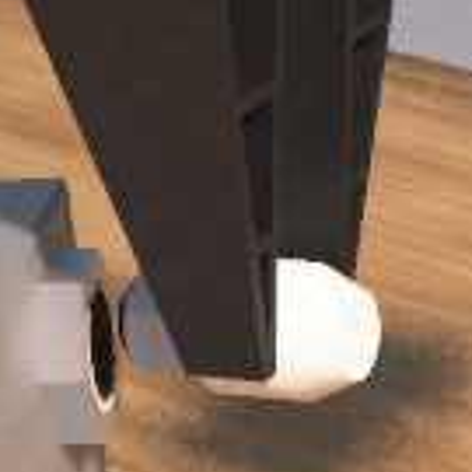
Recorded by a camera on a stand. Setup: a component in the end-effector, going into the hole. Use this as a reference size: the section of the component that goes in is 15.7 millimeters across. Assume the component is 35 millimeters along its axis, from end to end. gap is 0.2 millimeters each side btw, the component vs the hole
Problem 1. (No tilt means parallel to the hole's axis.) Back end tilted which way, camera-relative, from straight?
Toward the camera.
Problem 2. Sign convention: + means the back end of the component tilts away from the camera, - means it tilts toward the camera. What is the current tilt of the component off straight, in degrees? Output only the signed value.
-18
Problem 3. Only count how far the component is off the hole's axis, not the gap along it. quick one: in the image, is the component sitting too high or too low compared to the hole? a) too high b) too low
a
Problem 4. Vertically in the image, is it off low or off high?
High
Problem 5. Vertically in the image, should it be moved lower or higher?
Lower
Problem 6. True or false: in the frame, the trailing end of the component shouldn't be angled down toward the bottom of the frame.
True
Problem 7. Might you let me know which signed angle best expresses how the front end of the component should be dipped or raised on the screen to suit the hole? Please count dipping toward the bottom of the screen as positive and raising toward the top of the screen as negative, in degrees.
+7°
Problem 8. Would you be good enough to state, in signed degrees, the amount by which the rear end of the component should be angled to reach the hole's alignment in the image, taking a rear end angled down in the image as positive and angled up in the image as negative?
-7°
